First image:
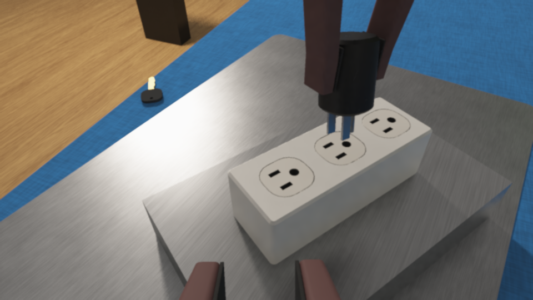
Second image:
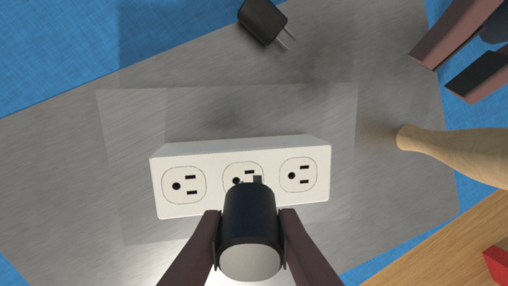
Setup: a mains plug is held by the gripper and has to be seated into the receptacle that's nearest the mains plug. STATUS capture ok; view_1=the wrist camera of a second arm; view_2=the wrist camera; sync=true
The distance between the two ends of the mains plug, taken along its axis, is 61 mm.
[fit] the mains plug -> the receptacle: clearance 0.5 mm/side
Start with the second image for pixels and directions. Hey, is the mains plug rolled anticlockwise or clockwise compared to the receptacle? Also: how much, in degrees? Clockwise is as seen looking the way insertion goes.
0°
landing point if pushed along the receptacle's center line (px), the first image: (340, 152)
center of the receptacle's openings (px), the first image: (340, 147)
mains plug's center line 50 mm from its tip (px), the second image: (250, 243)
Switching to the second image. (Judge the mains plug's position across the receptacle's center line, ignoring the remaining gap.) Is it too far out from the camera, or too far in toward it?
Too far in toward the camera, 3.1 mm.
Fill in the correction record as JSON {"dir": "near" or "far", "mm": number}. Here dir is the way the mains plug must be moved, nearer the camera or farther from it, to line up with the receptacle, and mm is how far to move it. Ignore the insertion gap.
{"dir": "far", "mm": 3.1}
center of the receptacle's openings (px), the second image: (243, 180)
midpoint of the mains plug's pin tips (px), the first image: (343, 134)
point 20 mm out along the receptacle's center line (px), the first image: (343, 124)
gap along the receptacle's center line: 16.4 mm
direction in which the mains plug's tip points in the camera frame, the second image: [-0.01, -0.45, 0.89]
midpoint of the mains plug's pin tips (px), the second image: (250, 183)
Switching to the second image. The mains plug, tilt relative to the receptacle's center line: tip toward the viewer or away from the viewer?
toward
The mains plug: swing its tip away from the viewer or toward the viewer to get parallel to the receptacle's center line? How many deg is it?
away, 12°
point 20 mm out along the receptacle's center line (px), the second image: (246, 190)
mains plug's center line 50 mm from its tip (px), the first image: (348, 55)
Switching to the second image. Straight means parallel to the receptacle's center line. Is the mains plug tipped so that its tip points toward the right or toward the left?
Its tip points toward the right.
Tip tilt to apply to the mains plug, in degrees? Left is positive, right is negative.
+11°
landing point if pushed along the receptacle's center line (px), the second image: (247, 175)
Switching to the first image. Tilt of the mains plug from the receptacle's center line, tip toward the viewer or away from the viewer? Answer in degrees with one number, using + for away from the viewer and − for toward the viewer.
-16
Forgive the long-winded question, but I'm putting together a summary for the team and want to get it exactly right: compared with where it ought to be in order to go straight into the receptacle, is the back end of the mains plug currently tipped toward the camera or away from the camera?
Away
